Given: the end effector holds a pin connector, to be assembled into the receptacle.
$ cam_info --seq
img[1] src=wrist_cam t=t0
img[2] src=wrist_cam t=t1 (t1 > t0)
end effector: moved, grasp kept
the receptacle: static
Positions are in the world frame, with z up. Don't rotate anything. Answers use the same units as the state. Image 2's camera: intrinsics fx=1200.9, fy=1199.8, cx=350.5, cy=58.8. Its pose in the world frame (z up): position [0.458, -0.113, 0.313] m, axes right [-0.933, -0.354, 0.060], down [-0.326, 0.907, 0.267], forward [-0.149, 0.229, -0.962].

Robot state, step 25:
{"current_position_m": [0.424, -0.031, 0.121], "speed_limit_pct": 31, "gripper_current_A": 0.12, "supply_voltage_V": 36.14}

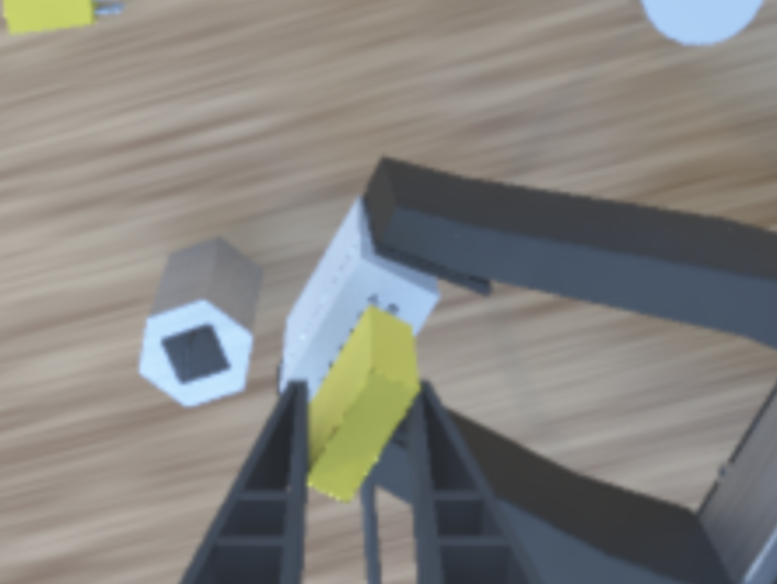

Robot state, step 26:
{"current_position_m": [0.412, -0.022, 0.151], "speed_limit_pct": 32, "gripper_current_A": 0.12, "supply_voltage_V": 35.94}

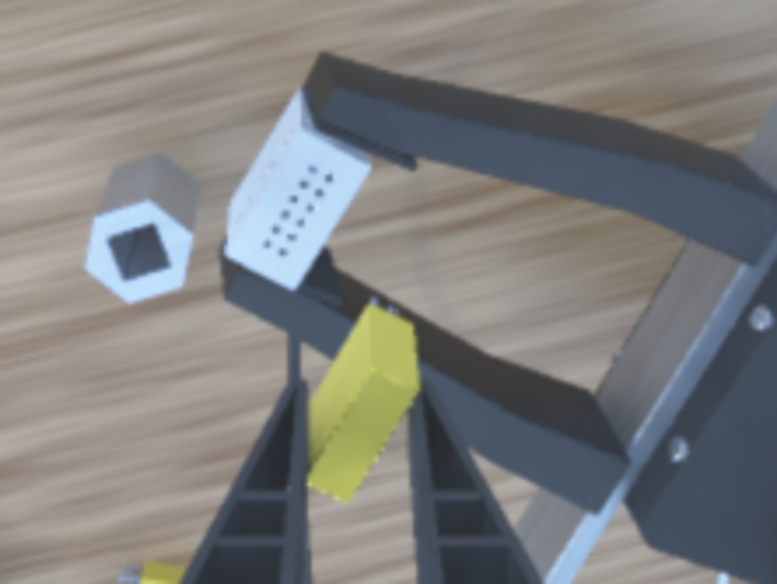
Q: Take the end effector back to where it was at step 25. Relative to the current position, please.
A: [0.012, -0.009, -0.030]
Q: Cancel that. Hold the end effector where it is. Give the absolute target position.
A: [0.412, -0.022, 0.151]
